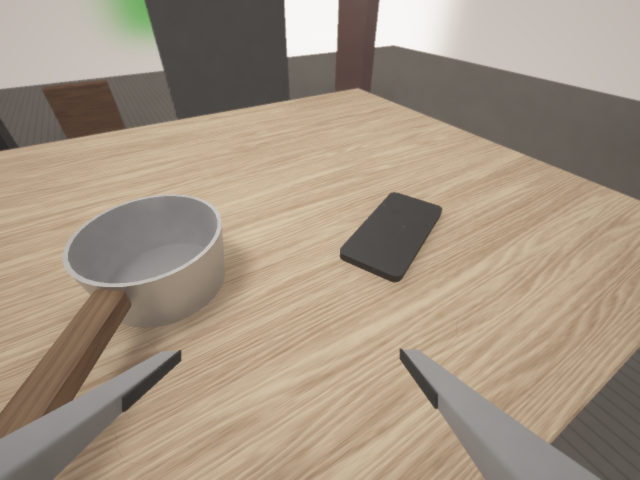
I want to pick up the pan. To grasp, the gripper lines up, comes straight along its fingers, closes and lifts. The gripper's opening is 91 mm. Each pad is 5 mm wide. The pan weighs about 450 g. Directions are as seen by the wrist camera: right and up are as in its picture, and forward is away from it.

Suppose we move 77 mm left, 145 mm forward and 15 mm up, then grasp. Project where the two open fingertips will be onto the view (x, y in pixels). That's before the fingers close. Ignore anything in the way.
(165, 277) and (269, 277)

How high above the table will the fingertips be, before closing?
22 mm

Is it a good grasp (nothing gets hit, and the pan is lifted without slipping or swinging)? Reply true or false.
false
